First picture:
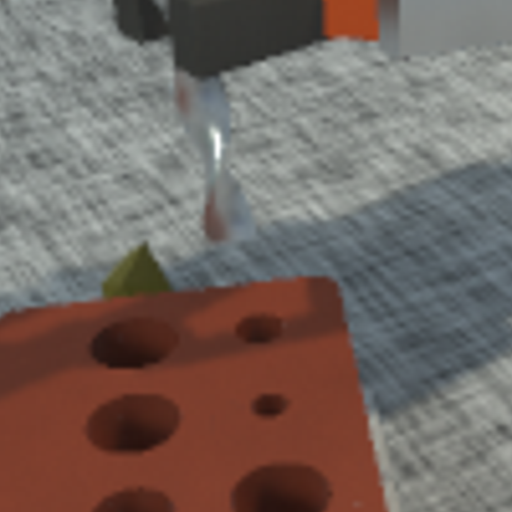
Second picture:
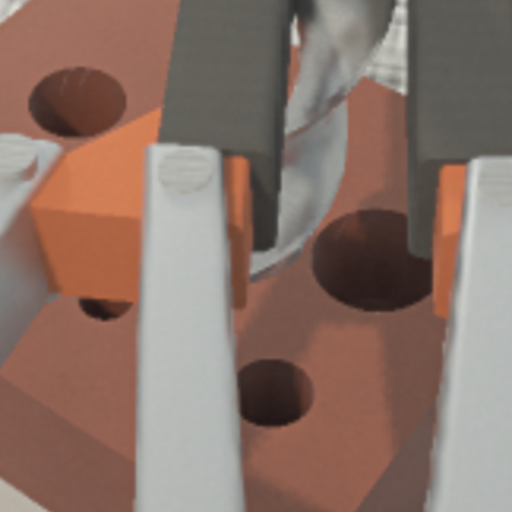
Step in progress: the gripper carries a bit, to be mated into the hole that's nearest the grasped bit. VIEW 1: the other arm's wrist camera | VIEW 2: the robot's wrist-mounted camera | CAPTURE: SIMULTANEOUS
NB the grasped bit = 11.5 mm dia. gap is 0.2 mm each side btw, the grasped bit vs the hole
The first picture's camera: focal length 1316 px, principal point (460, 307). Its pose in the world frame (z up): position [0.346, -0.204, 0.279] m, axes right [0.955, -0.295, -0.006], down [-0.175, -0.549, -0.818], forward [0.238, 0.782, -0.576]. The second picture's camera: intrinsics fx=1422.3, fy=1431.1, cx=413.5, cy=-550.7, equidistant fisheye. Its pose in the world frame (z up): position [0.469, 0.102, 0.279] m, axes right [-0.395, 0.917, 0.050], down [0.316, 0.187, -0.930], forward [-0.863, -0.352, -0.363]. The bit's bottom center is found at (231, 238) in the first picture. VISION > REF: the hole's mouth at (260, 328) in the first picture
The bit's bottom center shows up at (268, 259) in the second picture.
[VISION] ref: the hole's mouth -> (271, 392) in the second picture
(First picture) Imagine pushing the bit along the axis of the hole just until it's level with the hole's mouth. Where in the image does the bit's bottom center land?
(243, 336)
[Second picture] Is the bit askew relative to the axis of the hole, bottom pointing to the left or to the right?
Left
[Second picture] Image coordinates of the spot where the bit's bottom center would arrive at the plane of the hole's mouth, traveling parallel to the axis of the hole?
(272, 365)
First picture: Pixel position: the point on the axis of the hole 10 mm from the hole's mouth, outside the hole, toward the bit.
(256, 293)
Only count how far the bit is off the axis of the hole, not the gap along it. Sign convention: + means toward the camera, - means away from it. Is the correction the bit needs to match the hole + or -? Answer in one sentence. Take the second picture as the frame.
The correction is +.
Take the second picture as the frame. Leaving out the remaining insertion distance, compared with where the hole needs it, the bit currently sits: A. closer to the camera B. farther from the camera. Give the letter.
B
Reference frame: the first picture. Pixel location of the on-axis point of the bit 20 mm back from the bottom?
(212, 154)
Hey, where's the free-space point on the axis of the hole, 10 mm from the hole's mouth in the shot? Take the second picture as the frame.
(270, 356)
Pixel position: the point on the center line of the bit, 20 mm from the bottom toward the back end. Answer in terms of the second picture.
(295, 166)
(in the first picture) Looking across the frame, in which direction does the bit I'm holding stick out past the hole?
To the left.
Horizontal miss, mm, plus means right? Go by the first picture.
-3.9 mm
